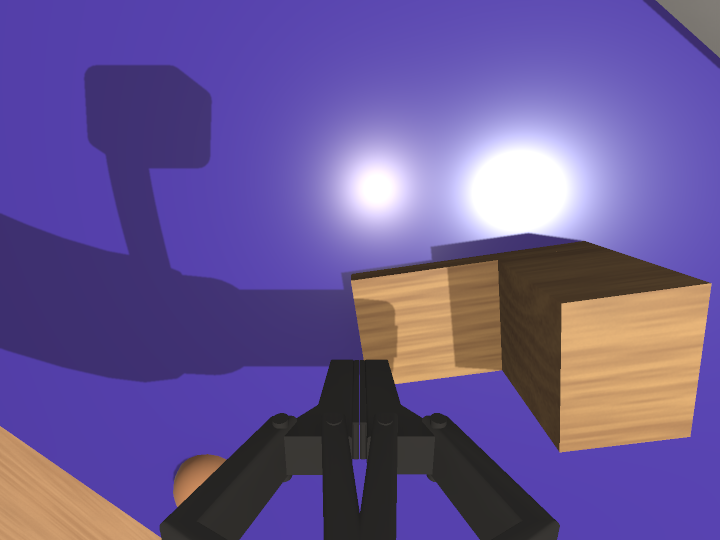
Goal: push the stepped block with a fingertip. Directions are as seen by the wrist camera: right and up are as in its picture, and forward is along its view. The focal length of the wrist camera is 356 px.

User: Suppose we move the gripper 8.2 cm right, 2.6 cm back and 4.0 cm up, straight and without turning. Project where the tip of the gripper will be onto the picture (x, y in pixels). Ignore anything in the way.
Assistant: (617, 271)

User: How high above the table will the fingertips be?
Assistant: 4.2 cm

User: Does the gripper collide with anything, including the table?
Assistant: Yes.
